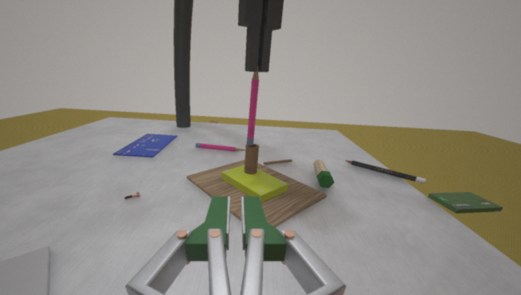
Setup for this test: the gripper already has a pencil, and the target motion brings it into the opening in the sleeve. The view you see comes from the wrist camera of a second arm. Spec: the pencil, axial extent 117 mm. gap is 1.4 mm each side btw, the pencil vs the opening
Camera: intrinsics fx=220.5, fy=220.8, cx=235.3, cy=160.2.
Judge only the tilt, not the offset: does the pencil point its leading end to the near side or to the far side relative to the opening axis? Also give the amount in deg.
2° to the far side
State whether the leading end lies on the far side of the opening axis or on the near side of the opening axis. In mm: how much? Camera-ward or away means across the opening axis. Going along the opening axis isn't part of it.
Unclear from this view: somewhere between 11 mm to the near side and 10 mm to the far side. I'd look again from closer, or from another side.
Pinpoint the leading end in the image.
(249, 144)
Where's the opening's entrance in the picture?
(252, 145)
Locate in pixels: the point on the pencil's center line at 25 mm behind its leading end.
(251, 128)
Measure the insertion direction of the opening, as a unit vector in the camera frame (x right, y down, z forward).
[-0.04, 0.93, 0.38]
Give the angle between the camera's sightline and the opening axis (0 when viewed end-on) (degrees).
72
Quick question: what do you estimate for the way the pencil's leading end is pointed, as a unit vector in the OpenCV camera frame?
[-0.05, 0.91, 0.41]
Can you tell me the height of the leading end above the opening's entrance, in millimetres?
4
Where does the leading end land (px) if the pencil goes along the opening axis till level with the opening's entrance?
(249, 146)
